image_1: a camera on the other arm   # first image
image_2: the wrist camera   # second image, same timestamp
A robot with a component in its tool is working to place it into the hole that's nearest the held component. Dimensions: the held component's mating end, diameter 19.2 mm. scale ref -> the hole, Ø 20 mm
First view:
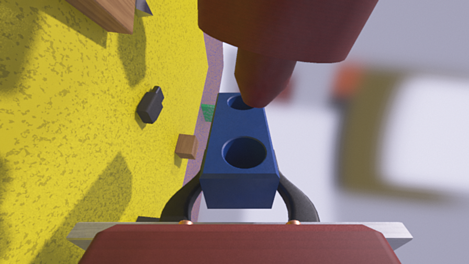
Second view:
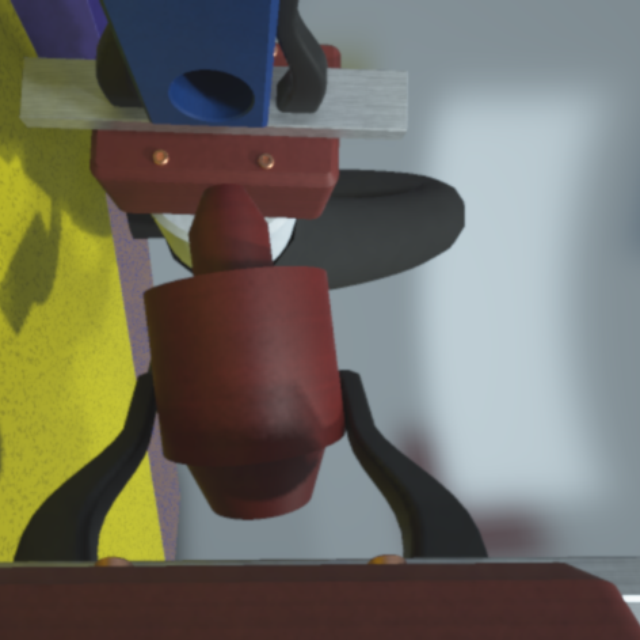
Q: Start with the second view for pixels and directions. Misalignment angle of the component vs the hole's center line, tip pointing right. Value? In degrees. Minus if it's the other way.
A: -9

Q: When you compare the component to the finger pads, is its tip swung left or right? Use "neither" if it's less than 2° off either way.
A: left

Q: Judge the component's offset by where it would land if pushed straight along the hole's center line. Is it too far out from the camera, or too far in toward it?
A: Too far in toward the camera, 4 mm.

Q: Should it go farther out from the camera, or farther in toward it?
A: Farther out from the camera, 4 mm.

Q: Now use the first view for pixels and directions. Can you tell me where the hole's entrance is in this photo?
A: (244, 150)

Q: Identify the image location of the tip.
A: (255, 100)

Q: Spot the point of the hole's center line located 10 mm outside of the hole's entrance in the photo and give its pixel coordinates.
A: (244, 134)

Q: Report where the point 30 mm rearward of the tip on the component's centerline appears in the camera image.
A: (280, 3)

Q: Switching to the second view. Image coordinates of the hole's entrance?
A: (212, 98)

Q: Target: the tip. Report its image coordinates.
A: (223, 191)

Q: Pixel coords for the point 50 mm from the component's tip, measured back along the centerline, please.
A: (249, 401)

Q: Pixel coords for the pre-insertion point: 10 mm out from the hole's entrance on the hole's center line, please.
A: (210, 138)

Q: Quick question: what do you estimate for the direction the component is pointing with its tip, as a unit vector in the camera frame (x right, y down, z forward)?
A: [-0.12, -0.99, -0.01]

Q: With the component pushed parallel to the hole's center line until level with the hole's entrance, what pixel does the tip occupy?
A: (227, 89)

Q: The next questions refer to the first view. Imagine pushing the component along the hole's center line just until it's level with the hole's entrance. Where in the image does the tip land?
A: (252, 145)
